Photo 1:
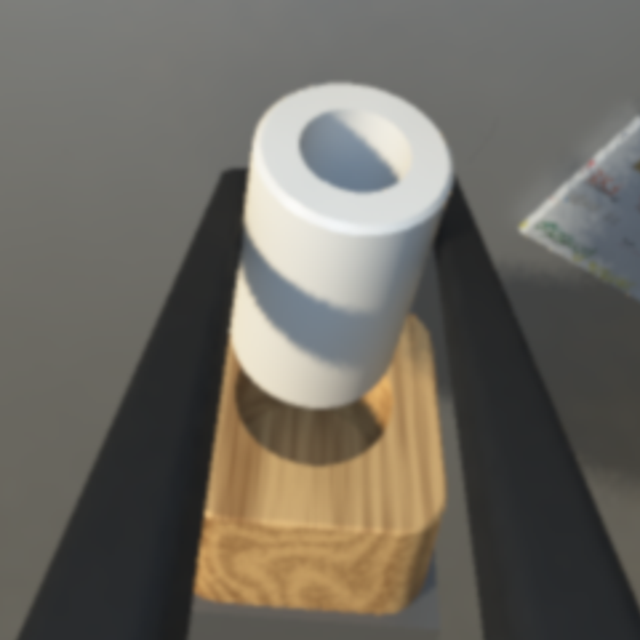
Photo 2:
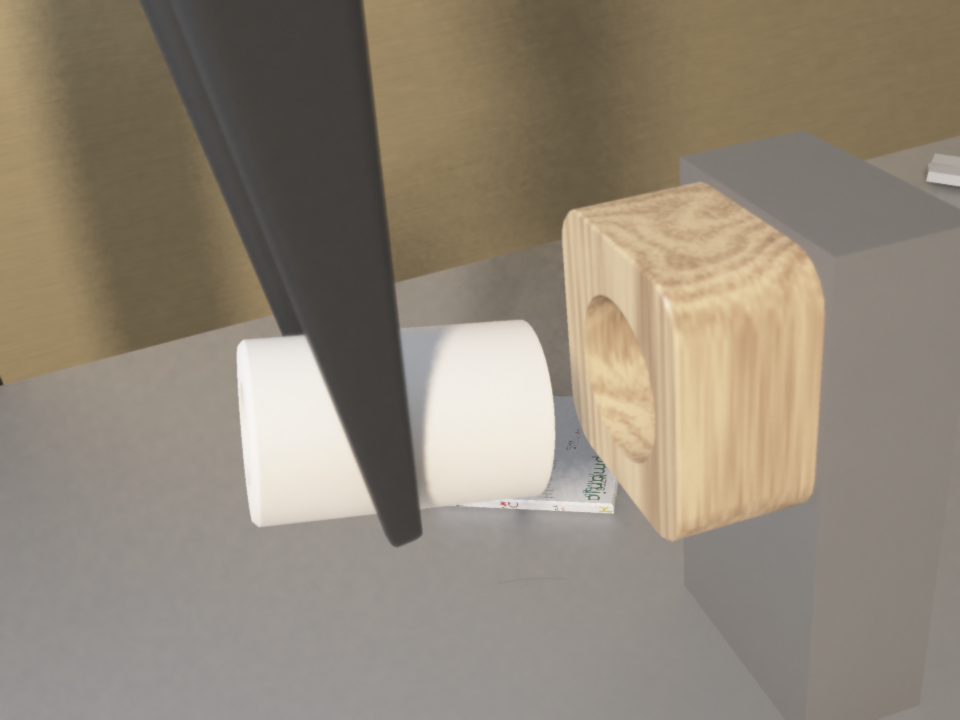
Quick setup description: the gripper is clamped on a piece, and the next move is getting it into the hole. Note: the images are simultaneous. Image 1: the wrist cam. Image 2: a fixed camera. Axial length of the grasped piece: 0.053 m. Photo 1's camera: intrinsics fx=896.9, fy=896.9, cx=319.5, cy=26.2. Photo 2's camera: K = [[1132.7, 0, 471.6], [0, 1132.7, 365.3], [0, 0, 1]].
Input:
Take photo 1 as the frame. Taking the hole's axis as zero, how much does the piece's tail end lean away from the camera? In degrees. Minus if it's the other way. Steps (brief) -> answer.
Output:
If it were straight, the piece would be seen about 42° from end-on
It's seen about 33° from end-on
Its tail end leans 42 - 33 = 9° towards the camera, so its tip points away from the camera
Answer: -9
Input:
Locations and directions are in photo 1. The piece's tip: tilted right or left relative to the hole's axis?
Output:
left
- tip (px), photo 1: (314, 328)
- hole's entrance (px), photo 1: (314, 392)
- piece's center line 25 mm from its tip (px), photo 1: (331, 251)
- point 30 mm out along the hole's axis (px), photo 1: (327, 292)
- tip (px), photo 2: (526, 407)
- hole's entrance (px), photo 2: (617, 379)
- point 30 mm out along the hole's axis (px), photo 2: (471, 416)
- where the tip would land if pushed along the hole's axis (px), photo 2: (621, 383)
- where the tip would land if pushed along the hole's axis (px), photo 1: (306, 392)
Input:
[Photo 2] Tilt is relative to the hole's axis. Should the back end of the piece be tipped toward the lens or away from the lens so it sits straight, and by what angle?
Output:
Away from the lens, 2°
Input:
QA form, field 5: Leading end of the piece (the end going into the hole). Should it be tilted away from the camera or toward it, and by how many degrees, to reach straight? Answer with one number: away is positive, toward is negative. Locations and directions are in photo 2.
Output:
-2°
